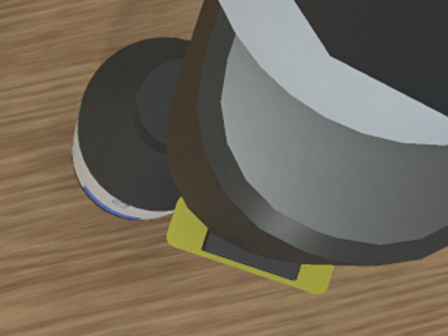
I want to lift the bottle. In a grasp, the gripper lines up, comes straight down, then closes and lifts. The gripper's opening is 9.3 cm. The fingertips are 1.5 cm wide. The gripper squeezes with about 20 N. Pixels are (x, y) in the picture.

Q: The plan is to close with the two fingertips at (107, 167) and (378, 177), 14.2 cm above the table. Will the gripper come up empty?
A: Yes
